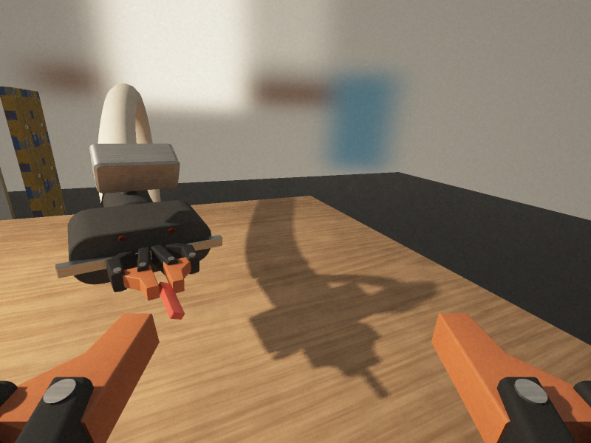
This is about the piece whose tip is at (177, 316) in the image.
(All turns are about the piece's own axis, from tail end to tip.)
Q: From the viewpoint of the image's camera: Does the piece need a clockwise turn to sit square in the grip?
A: no
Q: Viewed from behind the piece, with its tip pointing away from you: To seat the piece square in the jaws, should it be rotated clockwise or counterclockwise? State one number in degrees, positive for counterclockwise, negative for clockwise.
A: -29
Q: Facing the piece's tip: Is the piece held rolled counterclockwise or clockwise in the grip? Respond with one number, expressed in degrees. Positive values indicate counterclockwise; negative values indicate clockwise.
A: -29
